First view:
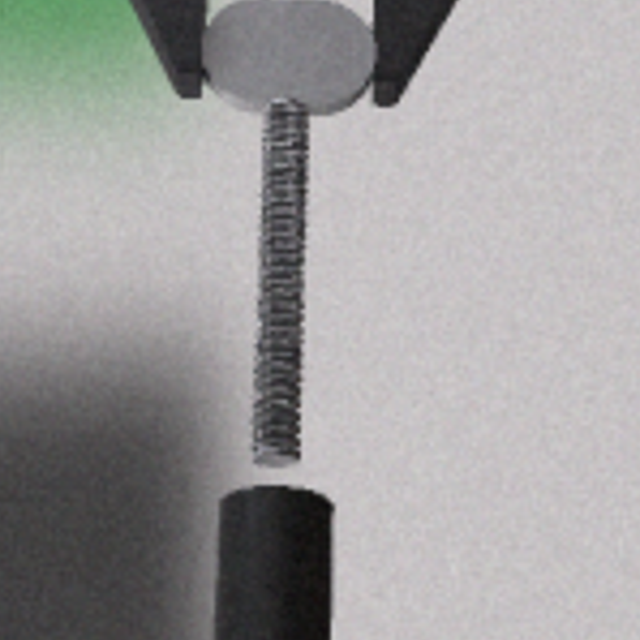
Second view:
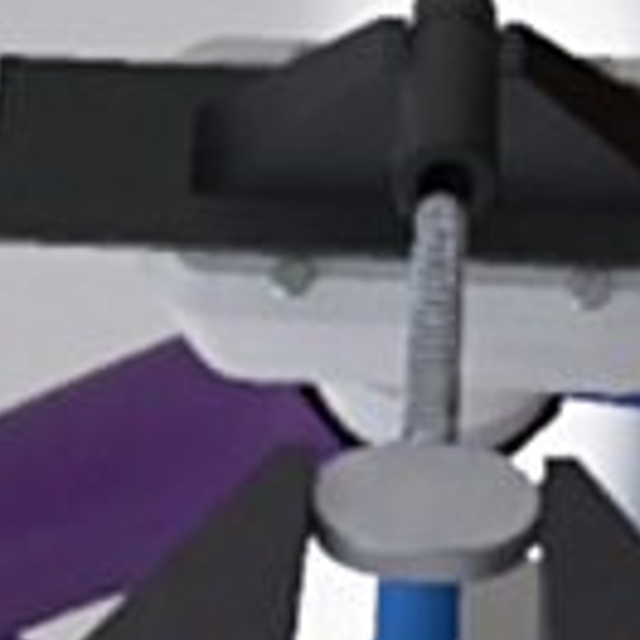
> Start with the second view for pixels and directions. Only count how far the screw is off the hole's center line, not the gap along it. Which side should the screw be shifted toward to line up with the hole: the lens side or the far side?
the lens side
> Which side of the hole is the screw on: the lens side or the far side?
the far side
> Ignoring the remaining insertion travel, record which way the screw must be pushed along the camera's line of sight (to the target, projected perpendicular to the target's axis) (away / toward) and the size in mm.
Toward, 1.2 mm
